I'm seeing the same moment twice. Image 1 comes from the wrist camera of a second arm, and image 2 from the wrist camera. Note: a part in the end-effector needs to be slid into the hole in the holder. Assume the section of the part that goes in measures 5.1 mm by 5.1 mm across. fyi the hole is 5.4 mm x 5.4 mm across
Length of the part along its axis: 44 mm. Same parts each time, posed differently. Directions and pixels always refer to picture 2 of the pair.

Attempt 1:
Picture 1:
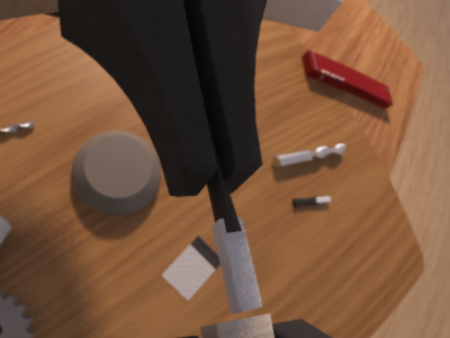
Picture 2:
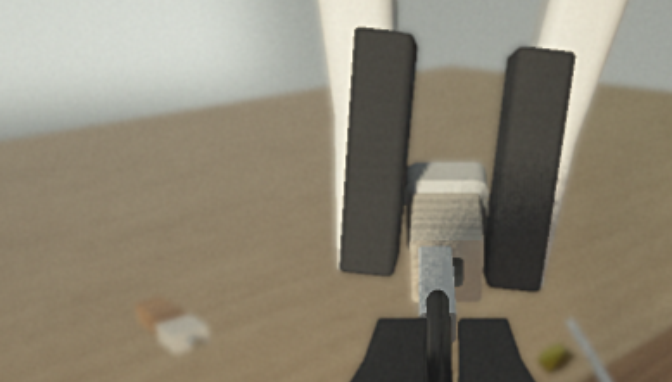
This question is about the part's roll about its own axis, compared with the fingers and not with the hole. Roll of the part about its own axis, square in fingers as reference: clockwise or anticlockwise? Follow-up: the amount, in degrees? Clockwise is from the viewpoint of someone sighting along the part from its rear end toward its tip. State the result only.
0.0°

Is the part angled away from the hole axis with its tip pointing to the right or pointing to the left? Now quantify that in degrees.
left, 1.7°

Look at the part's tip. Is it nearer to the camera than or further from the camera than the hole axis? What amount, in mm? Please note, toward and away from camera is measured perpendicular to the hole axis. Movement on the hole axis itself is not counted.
nearer, 3.1 mm

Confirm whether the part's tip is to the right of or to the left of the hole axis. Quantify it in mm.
left, 1.8 mm

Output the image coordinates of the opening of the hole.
x=446, y=272

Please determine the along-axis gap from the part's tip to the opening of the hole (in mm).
1.4 mm

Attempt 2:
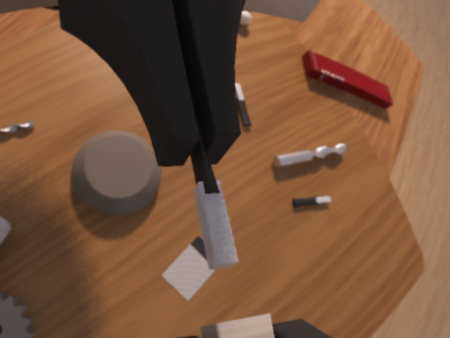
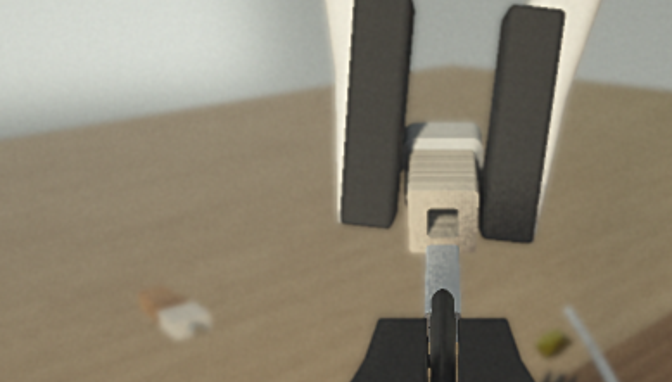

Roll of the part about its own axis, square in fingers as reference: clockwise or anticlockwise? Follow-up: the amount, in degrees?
0.0°

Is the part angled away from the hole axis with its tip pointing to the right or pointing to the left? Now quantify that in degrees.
0.0°

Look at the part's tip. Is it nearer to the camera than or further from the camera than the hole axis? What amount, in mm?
0.0 mm

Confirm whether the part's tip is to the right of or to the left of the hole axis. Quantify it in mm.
0.0 mm

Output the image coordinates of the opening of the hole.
x=442, y=223

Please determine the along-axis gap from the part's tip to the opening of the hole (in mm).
11.3 mm

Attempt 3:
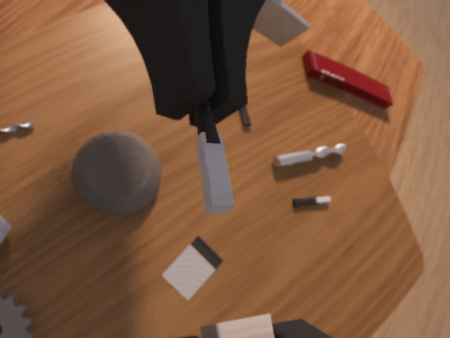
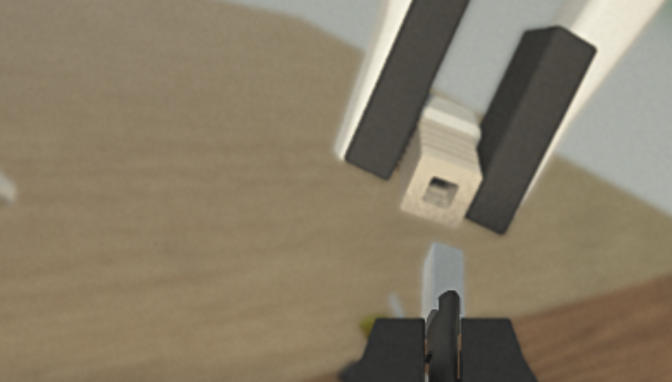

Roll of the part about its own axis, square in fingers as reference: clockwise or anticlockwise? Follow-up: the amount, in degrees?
clockwise, 20.7°

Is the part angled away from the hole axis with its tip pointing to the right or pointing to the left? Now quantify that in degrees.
right, 3.4°

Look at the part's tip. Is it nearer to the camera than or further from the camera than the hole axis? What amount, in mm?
nearer, 1.5 mm

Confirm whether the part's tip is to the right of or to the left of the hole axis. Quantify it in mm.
left, 0.9 mm

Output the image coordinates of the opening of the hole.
x=440, y=193

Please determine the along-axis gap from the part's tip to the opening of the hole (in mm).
23.4 mm

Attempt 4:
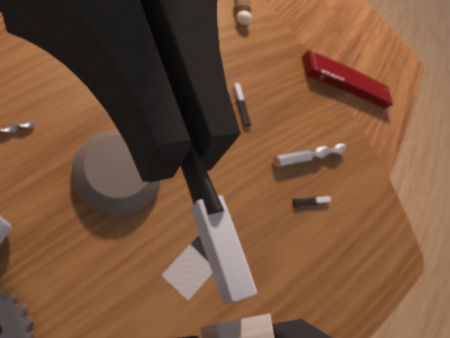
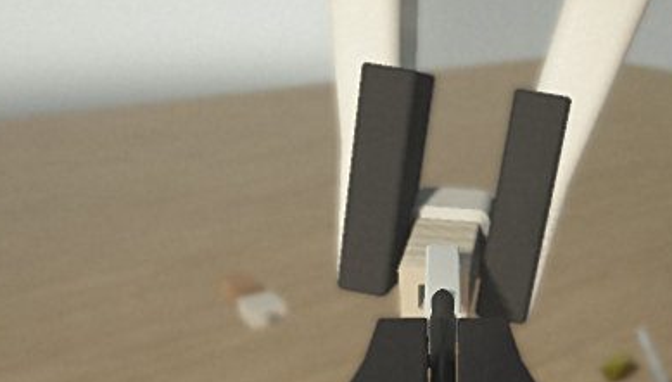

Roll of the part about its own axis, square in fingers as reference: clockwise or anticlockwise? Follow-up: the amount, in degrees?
0.0°

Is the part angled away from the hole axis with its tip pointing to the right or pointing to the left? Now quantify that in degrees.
left, 8.2°

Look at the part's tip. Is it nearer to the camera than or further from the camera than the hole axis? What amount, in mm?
nearer, 10.1 mm

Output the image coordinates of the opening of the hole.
x=433, y=298

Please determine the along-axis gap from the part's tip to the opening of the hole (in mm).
3.2 mm

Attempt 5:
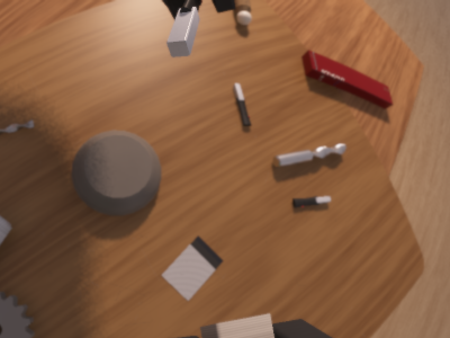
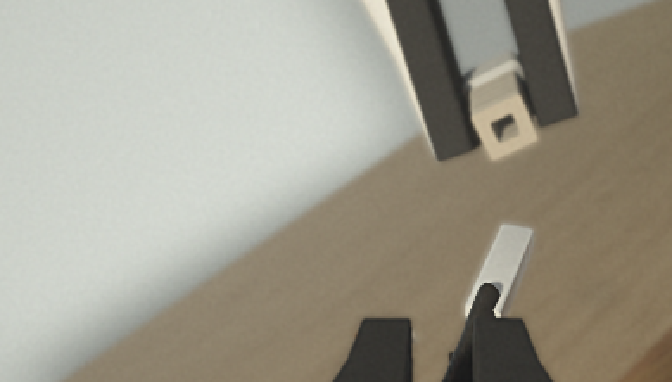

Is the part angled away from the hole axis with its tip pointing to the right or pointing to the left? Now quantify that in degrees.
right, 20.2°

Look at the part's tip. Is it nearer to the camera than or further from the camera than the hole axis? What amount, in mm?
nearer, 9.3 mm

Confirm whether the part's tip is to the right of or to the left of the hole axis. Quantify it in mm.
left, 0.8 mm

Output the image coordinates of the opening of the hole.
x=505, y=128

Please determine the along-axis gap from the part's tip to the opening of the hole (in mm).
64.2 mm
